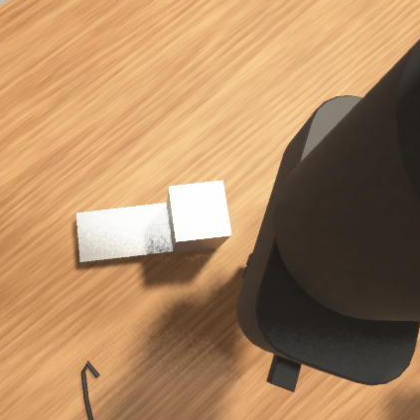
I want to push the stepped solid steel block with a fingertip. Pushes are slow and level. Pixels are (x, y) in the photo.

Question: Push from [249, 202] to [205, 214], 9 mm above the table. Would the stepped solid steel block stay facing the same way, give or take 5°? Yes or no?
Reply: Yes
